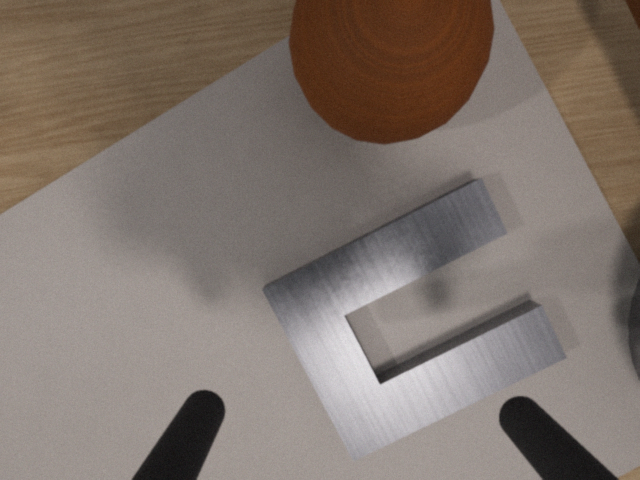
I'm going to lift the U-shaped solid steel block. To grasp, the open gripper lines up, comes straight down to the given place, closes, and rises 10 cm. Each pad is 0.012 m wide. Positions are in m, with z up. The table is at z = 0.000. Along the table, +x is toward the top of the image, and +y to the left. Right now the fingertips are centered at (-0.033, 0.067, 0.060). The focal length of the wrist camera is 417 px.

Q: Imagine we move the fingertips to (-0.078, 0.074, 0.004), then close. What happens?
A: It slips out as the fingers close.
